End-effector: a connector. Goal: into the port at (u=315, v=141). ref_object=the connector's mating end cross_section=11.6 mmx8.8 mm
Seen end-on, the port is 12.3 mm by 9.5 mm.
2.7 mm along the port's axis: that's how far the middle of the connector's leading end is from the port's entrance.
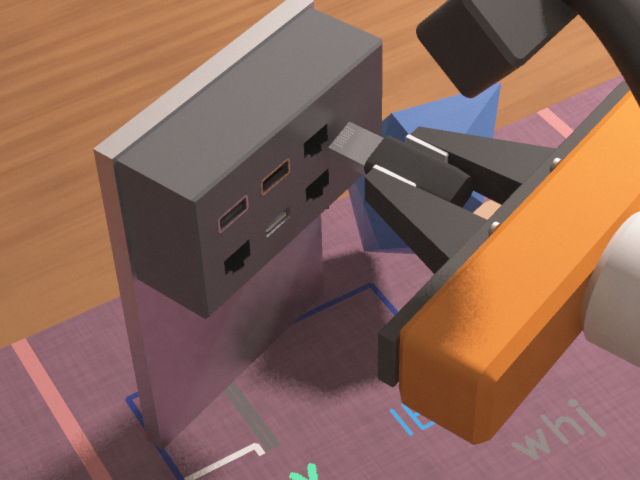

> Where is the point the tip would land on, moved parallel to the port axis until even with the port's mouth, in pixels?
[333, 137]
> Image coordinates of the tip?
[340, 140]
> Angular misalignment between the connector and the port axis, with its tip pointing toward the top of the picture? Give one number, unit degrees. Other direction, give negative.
0.0
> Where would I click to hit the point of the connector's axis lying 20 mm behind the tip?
[390, 164]
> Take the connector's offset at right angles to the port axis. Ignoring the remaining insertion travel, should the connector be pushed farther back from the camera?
No.
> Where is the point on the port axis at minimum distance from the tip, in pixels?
[322, 145]
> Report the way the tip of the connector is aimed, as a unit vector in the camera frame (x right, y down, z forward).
[-0.79, -0.42, 0.45]
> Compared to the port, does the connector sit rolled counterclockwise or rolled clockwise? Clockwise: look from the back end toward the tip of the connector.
counterclockwise
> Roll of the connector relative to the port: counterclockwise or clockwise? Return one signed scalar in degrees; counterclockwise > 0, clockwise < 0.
16.2
